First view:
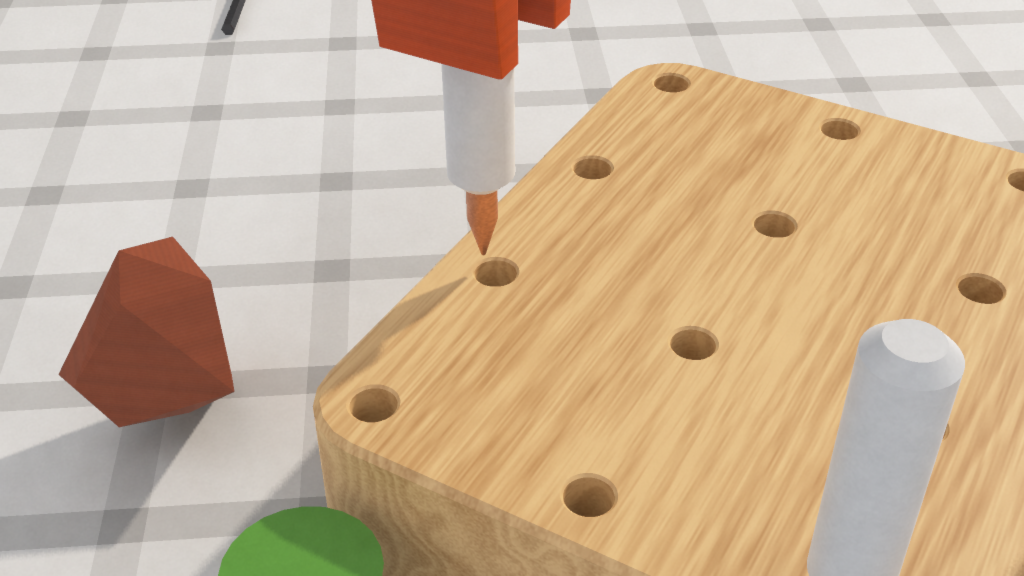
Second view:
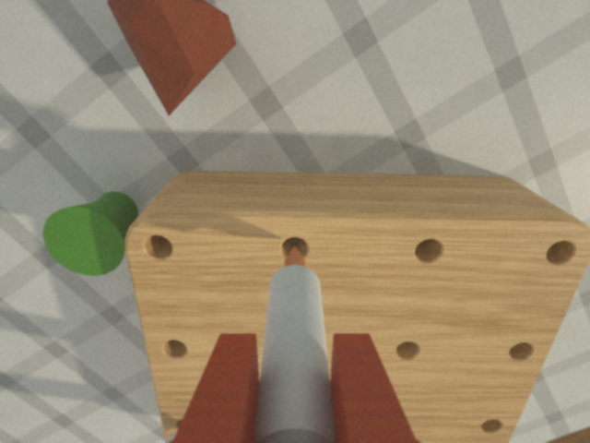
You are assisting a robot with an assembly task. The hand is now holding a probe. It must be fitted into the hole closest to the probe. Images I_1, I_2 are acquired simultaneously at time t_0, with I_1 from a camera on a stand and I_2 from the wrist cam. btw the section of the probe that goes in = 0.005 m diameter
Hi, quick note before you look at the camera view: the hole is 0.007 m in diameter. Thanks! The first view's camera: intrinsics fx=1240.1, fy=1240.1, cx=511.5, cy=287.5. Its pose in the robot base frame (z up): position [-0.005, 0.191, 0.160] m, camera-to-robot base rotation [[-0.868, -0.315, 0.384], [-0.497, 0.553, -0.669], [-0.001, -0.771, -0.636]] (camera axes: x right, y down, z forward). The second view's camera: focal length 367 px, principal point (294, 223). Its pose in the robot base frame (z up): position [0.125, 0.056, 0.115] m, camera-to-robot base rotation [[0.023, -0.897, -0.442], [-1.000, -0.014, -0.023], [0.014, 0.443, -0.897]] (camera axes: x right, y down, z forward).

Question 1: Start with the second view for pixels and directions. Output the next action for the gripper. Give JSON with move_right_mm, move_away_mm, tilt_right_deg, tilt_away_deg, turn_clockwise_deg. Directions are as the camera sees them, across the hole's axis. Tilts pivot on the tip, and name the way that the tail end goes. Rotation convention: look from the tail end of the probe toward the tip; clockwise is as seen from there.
{"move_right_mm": -0.1, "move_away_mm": 2.3, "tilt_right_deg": 1, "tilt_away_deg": 0, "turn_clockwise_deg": 0}
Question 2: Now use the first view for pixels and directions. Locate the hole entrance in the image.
(495, 271)
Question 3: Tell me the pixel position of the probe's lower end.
(483, 253)
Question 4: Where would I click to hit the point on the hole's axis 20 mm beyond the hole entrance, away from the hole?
(494, 170)
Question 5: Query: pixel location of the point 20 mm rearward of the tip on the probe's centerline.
(480, 152)
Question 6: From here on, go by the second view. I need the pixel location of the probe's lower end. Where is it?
(294, 247)
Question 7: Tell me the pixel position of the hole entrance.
(294, 249)
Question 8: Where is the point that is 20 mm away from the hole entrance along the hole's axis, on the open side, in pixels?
(295, 297)
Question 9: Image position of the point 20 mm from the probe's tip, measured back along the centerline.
(294, 297)
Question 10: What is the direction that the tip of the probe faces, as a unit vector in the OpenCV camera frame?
[0.00, -0.44, 0.90]
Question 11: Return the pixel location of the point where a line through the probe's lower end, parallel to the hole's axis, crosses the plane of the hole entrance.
(294, 241)
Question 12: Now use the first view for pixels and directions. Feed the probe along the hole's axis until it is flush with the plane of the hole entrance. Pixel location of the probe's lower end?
(483, 267)
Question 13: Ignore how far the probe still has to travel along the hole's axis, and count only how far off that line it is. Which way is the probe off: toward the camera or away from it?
Away from the camera, 1.2 mm.
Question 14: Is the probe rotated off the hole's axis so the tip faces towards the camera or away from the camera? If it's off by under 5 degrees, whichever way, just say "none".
none
